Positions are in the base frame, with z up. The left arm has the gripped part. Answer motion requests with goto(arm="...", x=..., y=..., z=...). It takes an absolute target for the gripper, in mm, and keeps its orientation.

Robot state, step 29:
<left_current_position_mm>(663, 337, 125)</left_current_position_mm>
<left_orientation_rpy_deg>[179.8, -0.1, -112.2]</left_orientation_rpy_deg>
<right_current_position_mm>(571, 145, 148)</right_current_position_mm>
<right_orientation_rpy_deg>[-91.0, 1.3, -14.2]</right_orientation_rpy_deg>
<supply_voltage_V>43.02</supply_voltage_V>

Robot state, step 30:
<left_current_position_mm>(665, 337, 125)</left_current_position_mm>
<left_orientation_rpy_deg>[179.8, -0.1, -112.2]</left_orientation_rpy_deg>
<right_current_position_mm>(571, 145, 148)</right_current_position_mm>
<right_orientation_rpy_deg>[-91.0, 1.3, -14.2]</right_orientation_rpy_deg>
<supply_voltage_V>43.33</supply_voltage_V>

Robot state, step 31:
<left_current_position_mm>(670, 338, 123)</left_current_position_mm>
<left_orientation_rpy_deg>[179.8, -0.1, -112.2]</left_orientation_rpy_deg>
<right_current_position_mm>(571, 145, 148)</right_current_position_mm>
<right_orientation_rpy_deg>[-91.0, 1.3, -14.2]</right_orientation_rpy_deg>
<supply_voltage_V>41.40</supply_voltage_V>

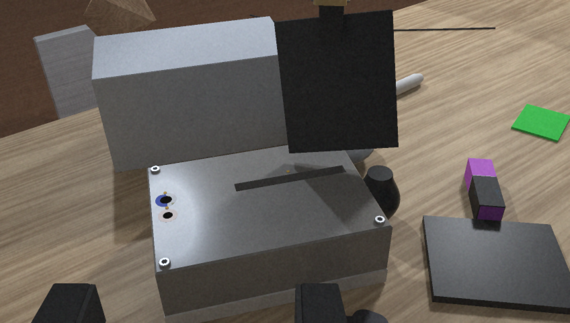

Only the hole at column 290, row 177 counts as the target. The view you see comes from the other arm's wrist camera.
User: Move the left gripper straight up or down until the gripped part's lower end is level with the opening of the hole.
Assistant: goto(arm="left", x=670, y=338, z=112)
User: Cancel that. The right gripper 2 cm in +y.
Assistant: goto(arm="right", x=571, y=165, z=148)
